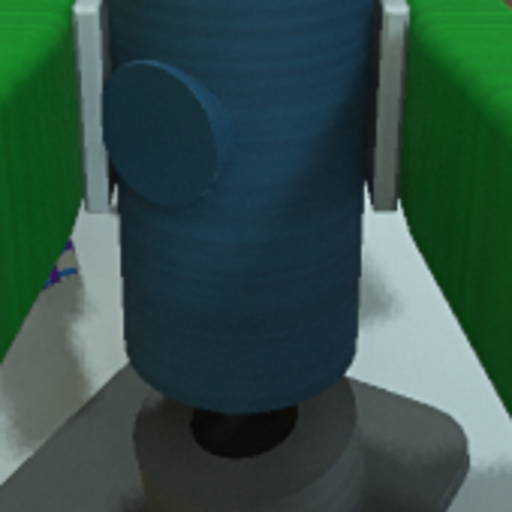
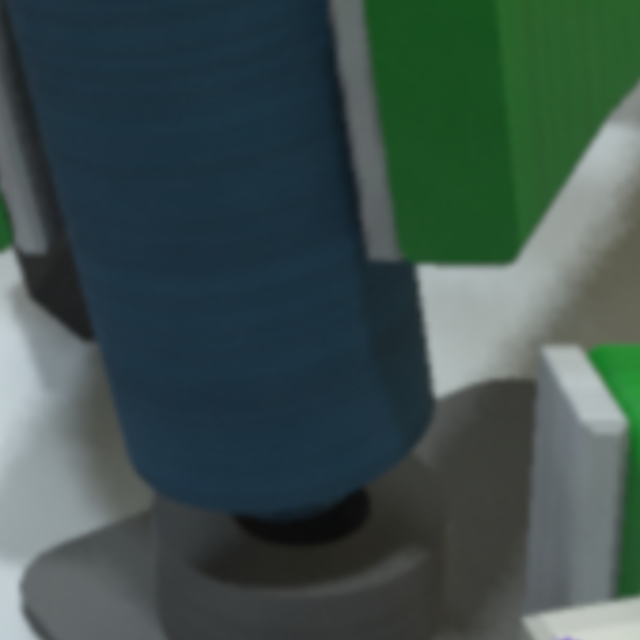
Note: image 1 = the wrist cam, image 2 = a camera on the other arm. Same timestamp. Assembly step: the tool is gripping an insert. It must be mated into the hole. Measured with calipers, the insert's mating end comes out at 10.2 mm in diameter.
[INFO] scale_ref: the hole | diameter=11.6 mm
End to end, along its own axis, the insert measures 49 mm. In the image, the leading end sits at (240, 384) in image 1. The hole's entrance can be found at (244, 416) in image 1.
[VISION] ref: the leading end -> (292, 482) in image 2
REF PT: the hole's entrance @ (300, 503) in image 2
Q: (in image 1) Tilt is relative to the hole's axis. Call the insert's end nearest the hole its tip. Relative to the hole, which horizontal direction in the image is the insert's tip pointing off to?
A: Left
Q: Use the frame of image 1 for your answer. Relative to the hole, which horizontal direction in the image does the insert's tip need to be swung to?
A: Right
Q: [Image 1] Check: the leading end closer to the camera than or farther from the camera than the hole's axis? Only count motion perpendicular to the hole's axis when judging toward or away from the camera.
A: Farther
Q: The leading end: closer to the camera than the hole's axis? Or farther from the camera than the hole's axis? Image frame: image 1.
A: Farther
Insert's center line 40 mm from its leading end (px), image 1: (240, 27)
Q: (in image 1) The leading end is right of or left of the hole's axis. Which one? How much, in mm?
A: Right, 0.3 mm
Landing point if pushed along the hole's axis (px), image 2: (292, 513)
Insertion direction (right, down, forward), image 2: [0.01, 0.81, 0.59]
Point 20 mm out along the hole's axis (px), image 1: (213, 262)
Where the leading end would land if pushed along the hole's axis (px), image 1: (245, 406)
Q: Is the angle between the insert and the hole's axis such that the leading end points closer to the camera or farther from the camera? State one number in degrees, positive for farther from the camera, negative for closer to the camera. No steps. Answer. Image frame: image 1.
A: -3
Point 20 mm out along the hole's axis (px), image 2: (302, 285)
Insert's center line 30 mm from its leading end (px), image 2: (222, 136)
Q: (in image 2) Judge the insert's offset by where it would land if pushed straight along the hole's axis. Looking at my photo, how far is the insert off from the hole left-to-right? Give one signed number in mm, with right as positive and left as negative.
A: -0.6 mm
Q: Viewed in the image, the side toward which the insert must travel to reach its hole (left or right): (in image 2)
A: Right
